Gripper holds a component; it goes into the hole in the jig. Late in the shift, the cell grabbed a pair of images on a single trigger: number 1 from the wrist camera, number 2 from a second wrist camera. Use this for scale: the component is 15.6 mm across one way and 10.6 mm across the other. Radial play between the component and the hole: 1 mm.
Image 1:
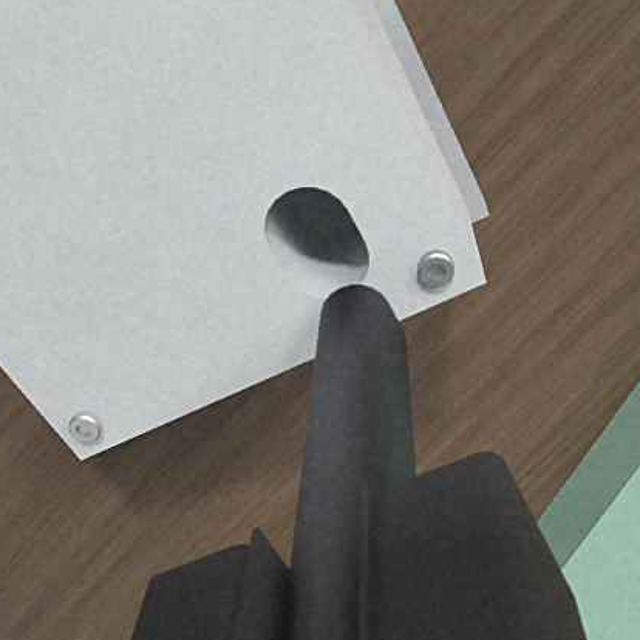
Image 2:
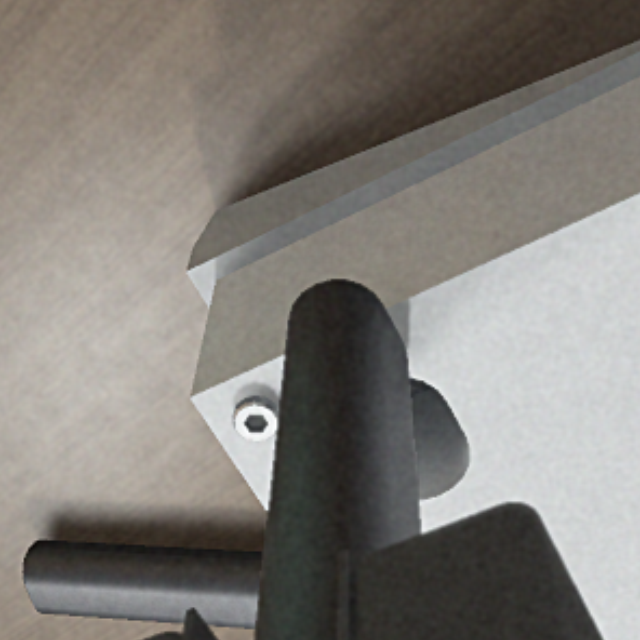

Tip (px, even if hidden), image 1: [363, 327]
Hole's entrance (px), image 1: [317, 244]
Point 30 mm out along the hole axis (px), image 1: [298, 350]
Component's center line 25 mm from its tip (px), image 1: [362, 423]
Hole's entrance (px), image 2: [406, 440]
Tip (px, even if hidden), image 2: [348, 339]
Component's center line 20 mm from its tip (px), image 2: [347, 443]
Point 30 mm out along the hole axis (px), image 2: [422, 622]
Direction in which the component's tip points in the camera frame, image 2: [0.02, -0.52, 0.85]
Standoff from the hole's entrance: 0 mm
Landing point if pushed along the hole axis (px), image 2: [348, 338]
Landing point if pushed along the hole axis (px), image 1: [364, 327]

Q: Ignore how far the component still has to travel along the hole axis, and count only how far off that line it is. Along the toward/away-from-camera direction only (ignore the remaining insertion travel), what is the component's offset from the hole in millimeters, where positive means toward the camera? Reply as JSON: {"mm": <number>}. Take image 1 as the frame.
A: {"mm": -12}

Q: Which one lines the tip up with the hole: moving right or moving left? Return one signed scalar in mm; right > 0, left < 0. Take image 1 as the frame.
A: -8

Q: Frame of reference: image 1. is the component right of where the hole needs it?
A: yes

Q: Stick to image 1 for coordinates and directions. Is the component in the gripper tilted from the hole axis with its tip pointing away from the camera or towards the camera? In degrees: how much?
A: 0 degrees

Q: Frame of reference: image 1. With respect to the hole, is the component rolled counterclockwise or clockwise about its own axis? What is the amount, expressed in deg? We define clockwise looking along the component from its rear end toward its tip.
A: 0 degrees

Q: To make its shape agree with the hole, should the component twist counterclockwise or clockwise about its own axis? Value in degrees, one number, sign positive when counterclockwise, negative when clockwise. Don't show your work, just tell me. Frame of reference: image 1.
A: 0

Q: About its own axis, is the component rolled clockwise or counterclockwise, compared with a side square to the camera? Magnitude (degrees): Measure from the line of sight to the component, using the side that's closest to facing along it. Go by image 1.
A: 28 degrees counterclockwise
